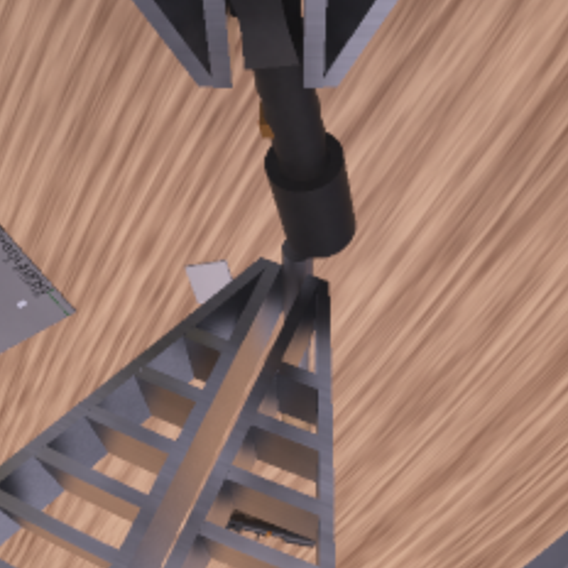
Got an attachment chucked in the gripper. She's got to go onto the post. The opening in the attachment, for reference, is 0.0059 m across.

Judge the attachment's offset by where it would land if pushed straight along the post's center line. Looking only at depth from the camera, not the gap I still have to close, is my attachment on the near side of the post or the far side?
It's on the far side.

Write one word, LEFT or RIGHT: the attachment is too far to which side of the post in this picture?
RIGHT

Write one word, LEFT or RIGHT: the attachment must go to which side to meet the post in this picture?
LEFT

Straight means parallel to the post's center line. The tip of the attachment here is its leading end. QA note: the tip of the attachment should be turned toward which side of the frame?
Left

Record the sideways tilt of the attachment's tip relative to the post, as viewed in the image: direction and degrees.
Right, 9°

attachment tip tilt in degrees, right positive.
9
